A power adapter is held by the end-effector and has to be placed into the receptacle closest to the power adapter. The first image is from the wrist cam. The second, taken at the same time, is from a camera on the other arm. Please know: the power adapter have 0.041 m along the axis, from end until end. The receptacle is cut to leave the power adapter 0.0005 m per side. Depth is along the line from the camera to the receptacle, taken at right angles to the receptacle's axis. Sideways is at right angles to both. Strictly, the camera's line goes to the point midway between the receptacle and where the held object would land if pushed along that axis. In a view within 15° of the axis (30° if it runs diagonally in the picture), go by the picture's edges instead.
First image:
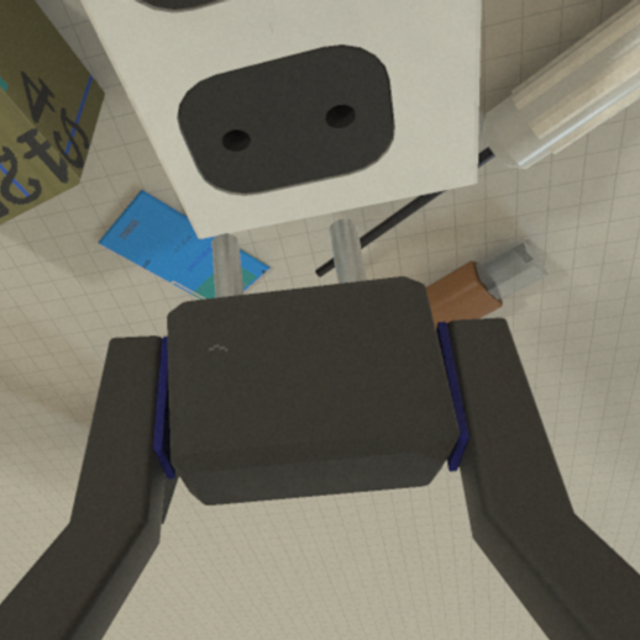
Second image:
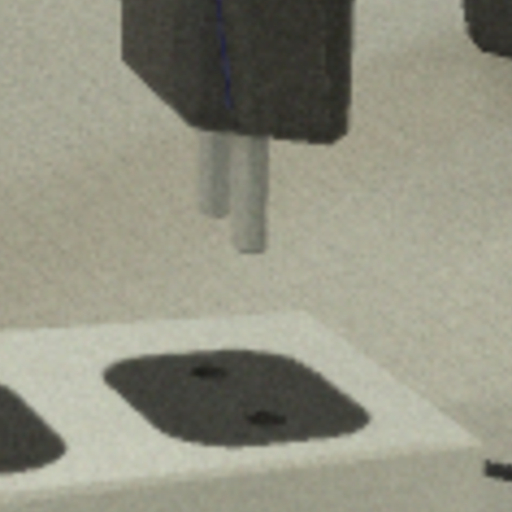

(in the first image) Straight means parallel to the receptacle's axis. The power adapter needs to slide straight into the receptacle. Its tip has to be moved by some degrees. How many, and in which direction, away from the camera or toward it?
5 degrees, away from the camera.
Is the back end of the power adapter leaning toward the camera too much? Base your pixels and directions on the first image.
No
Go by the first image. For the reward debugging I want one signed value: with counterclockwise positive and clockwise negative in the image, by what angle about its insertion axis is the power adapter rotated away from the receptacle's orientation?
-9°
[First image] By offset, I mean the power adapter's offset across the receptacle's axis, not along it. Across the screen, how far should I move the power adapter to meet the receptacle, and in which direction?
2.1 mm to the right
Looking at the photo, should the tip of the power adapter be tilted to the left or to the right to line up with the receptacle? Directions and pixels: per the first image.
To the right.
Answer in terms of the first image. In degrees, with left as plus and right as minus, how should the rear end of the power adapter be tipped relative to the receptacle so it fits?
+2°
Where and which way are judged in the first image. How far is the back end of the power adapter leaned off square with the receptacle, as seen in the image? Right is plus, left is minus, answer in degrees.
2°
